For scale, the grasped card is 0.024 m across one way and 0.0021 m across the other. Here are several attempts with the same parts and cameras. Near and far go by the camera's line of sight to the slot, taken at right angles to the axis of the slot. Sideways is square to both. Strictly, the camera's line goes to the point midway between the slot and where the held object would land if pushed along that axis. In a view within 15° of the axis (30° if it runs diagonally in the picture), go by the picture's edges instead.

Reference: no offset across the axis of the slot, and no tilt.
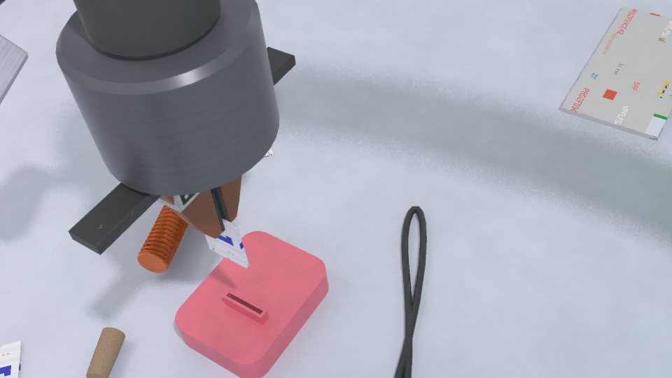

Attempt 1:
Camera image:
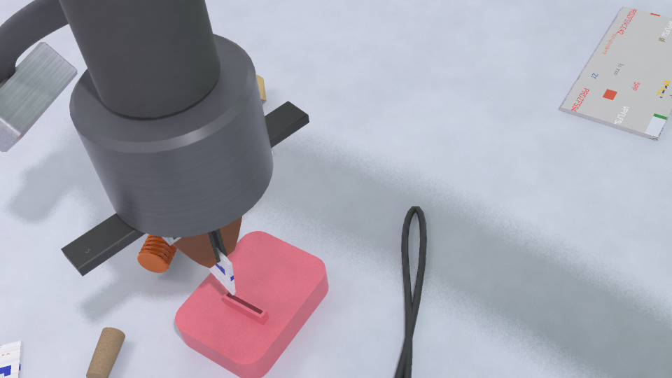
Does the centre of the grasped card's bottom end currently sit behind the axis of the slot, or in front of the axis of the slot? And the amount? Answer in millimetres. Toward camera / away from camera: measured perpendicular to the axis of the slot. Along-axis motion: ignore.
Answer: 10.8 mm behind
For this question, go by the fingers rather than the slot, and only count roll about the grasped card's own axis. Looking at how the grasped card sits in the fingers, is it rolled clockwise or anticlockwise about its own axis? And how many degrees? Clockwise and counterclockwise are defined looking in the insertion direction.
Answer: 0°
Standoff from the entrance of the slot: 12.8 mm

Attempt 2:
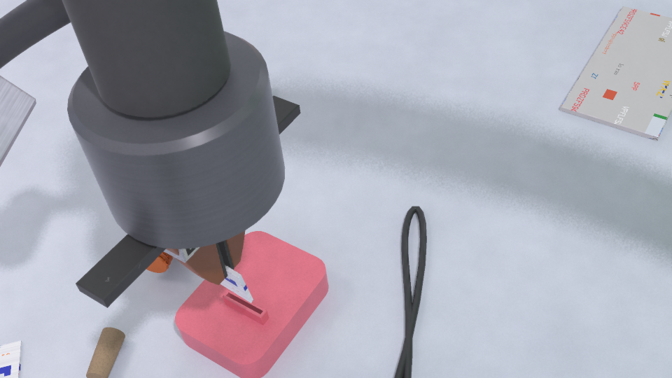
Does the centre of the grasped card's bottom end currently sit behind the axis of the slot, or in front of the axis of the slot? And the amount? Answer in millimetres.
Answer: 8.2 mm in front
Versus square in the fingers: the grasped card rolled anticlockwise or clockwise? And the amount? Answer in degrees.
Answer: 1° clockwise
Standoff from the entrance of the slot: 25.5 mm

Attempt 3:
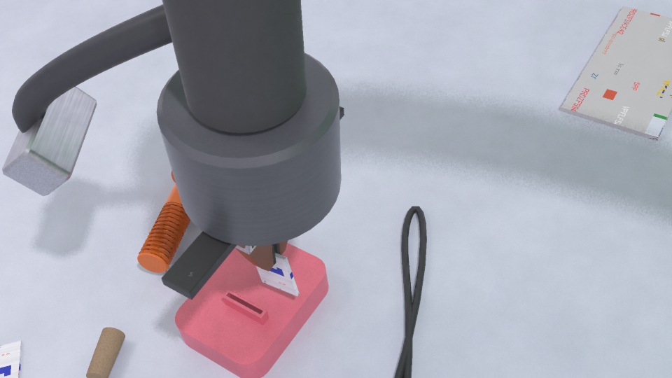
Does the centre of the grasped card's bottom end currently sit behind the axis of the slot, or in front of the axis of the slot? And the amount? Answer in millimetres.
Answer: 1.7 mm behind
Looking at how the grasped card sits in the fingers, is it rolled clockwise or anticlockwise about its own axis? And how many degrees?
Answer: 0°
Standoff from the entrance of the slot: 1.3 mm

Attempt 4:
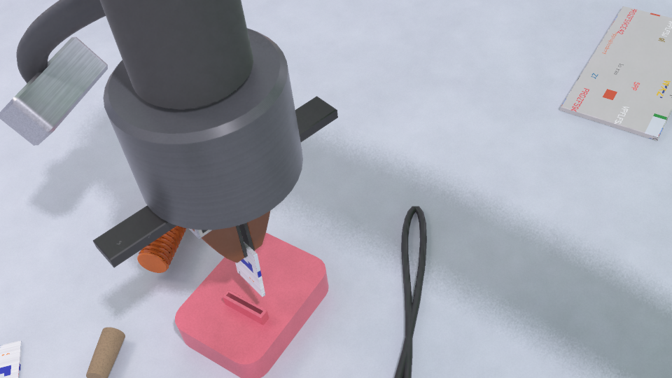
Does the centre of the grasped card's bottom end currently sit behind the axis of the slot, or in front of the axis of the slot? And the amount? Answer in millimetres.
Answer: 2.3 mm behind
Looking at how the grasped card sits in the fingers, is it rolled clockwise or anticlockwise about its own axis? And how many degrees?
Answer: 2° clockwise
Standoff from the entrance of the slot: 11.9 mm

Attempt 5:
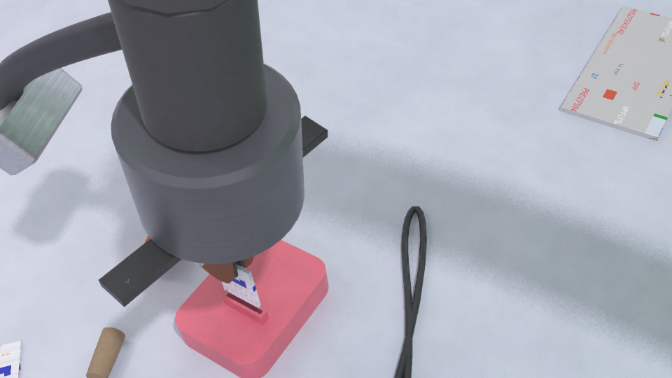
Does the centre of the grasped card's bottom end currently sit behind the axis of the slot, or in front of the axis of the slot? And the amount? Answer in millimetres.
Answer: 0.0 mm
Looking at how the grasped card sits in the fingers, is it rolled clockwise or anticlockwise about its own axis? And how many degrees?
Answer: 8° anticlockwise
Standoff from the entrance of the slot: 5.4 mm

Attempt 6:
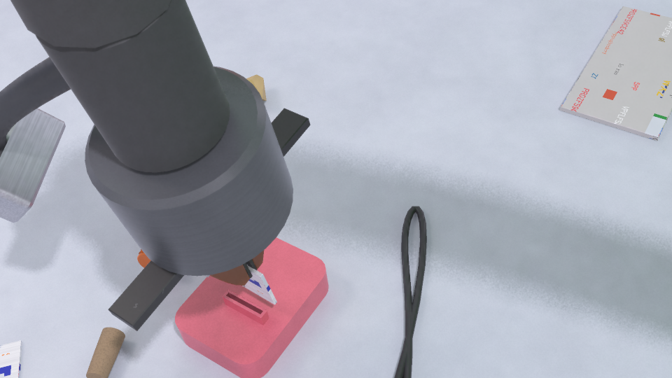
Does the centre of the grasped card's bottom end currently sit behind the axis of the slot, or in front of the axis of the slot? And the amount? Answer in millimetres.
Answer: 1.7 mm behind
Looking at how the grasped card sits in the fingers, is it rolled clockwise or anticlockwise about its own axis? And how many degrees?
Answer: 0°
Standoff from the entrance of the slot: 1.6 mm

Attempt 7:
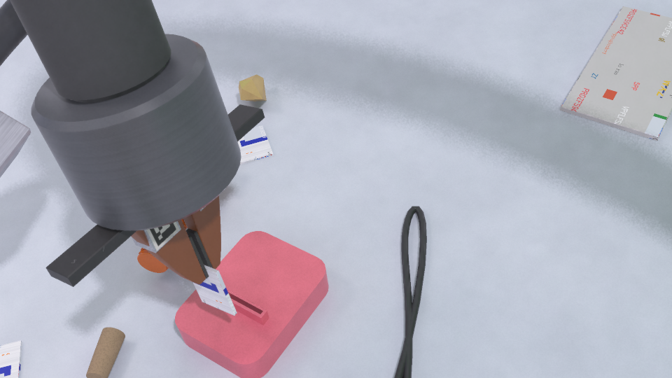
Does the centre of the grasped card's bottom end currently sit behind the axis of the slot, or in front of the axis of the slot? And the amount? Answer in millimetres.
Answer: 5.1 mm in front
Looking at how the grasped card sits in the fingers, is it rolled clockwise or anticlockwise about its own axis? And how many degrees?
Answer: 0°
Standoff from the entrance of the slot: 11.5 mm
